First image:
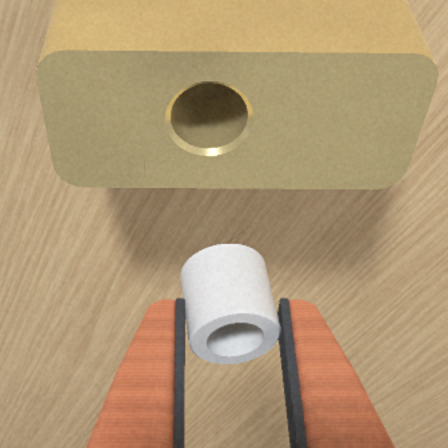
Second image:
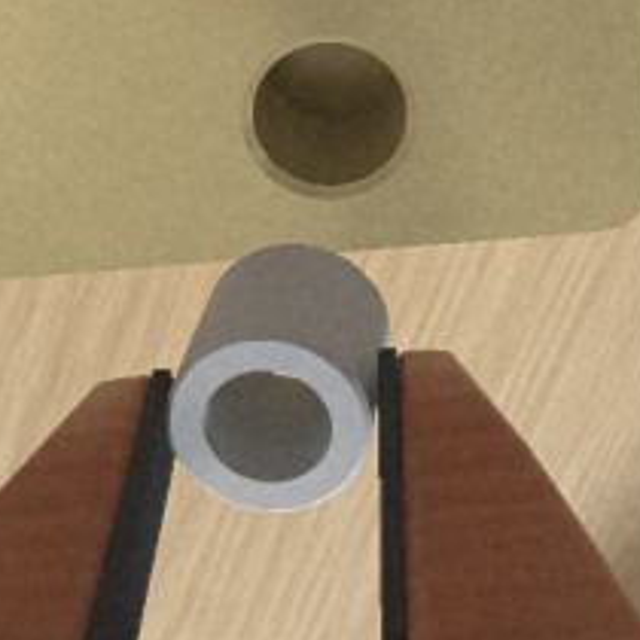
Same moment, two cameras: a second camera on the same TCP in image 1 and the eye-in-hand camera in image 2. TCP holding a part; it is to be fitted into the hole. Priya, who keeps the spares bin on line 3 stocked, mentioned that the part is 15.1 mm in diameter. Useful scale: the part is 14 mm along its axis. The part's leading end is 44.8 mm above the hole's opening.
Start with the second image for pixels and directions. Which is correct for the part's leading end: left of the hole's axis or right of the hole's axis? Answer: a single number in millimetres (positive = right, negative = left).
-1.5

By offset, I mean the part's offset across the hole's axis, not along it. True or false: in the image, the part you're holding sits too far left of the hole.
True

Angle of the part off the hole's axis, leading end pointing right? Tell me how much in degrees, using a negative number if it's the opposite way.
6
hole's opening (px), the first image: (209, 120)
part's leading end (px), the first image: (223, 273)
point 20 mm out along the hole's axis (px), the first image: (211, 180)
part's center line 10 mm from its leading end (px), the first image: (231, 318)
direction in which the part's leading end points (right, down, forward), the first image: [-0.11, -0.77, 0.63]
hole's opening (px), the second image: (329, 118)
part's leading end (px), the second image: (297, 327)
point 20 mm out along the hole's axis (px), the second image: (324, 195)
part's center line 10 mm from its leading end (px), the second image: (277, 394)
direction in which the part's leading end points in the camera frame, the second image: [0.03, -0.31, 0.95]
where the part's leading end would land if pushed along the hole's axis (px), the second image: (315, 120)
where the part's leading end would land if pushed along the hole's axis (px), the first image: (216, 120)
